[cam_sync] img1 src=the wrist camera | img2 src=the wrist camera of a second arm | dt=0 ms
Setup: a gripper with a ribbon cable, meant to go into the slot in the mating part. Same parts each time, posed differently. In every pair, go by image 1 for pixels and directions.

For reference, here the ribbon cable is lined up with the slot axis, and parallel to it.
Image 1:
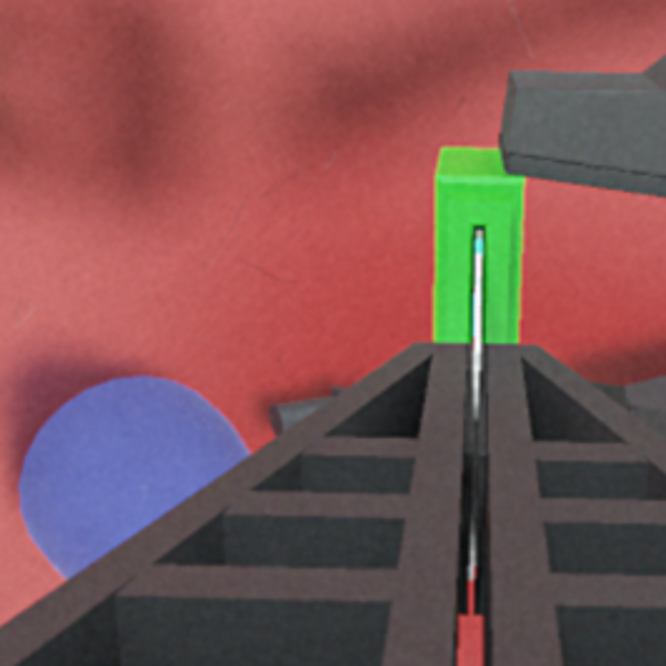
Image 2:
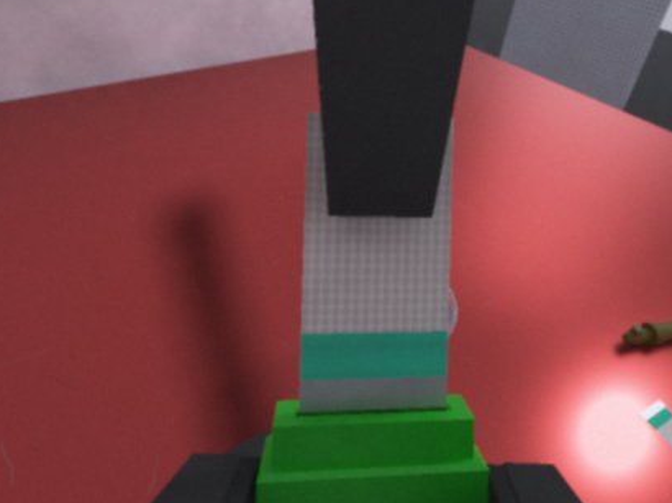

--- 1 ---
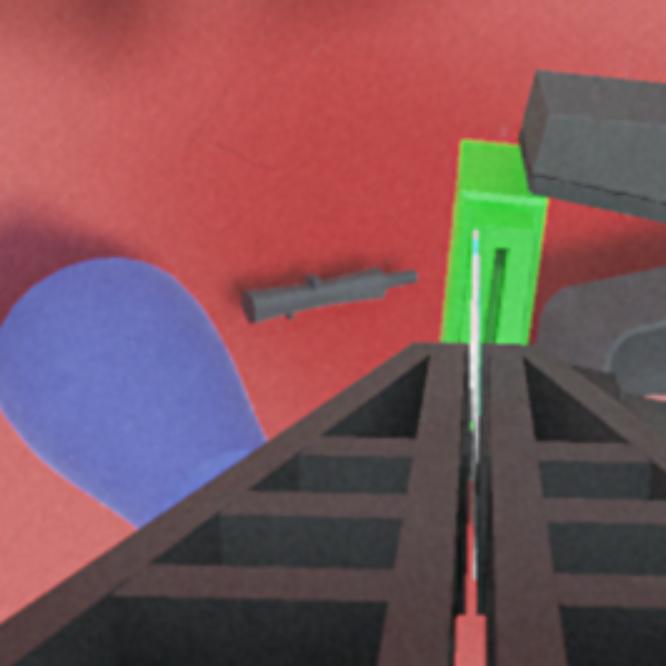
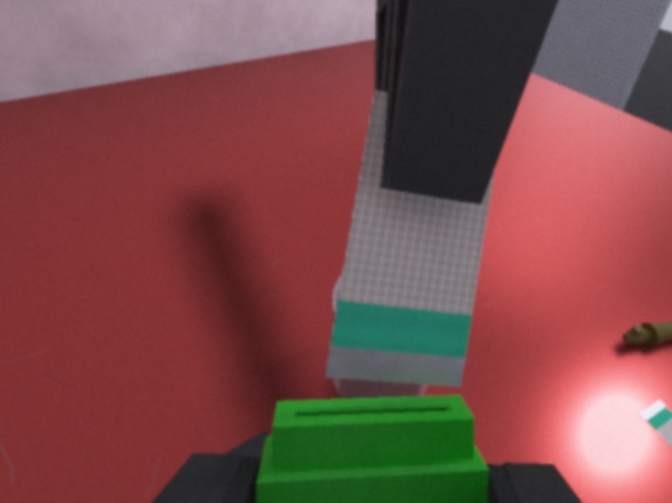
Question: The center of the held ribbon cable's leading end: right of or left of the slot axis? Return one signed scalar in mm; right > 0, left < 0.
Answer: -1
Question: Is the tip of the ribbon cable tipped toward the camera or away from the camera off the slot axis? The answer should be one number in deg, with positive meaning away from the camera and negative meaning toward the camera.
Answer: 8.6
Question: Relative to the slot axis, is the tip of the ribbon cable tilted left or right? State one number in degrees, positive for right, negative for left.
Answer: 0.5
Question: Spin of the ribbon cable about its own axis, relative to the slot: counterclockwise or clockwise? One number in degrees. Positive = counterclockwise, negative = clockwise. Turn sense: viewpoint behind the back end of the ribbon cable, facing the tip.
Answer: 6.5
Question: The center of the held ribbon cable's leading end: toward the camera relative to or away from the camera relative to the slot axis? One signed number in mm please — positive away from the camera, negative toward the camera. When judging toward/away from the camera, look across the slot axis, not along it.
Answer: -3
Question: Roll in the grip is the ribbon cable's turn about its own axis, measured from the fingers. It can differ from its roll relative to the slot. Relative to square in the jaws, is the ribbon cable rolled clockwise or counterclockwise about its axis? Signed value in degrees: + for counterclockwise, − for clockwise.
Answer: 1.7
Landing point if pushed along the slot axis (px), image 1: x=476, y=306
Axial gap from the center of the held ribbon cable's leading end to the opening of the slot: 3 mm

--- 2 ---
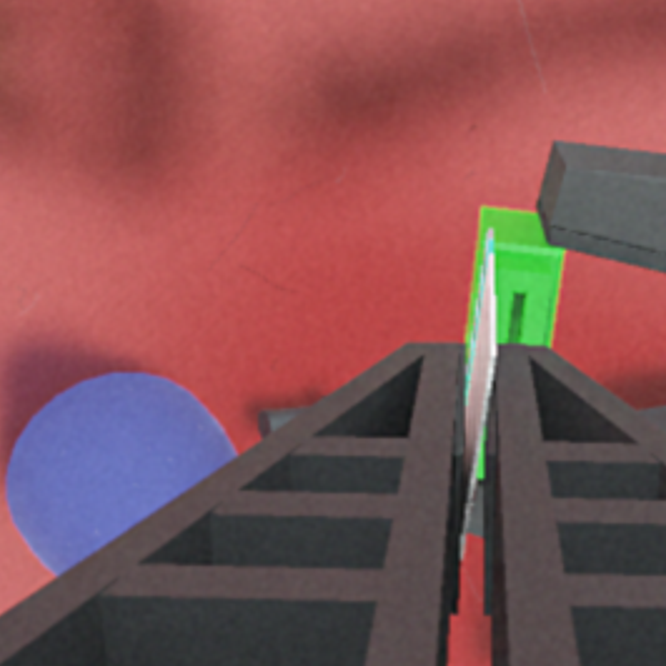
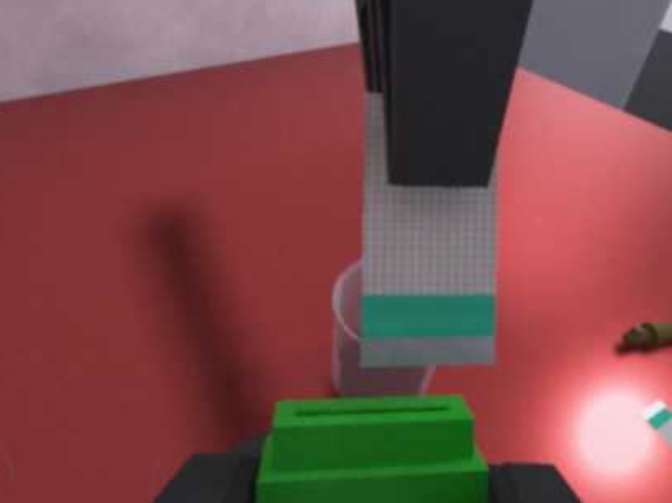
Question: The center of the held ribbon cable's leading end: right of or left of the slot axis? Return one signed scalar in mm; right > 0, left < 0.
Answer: -3
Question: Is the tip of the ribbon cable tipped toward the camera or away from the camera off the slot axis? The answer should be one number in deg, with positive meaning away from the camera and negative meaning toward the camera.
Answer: -0.5
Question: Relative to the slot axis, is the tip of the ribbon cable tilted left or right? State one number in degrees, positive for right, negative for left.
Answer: 0.0
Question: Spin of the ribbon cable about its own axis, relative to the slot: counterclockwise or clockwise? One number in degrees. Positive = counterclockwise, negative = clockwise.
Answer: -1.7
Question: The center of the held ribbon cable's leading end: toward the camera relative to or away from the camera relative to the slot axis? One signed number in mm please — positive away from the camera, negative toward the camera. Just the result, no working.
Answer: -9
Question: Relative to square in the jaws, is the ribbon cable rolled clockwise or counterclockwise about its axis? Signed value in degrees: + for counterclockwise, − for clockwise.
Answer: -6.9
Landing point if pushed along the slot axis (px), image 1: x=477, y=305
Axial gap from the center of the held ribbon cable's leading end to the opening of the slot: 4 mm
